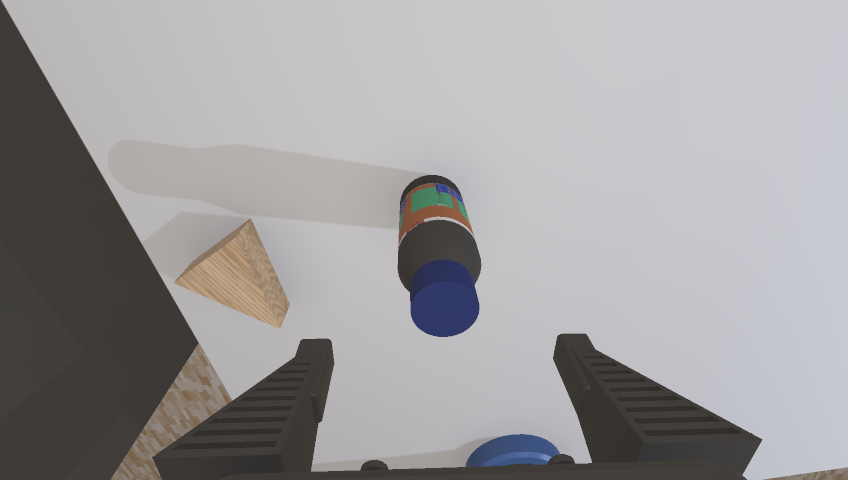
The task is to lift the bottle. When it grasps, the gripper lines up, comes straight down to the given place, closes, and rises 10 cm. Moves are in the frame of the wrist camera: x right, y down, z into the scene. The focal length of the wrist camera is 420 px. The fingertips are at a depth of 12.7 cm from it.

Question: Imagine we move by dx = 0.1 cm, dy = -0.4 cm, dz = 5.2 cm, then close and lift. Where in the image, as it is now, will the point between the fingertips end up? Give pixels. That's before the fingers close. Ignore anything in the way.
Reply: (440, 308)

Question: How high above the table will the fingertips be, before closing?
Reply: 10.1 cm

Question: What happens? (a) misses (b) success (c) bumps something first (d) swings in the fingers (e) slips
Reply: b
